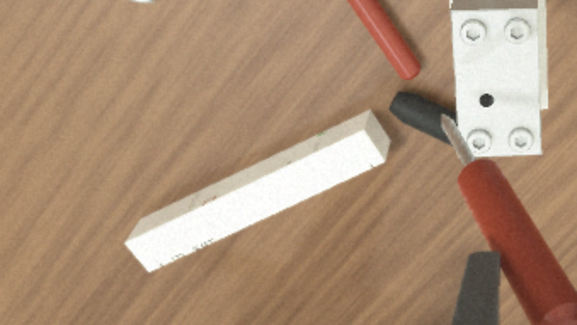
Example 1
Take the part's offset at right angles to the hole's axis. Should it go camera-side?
No.
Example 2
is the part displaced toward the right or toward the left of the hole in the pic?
toward the left
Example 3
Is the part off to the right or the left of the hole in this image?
The left
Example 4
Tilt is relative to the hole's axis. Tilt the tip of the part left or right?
Right
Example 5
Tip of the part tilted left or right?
Left
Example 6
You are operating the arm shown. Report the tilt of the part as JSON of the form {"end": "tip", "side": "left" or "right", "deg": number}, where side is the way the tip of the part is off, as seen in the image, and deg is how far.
{"end": "tip", "side": "left", "deg": 20}
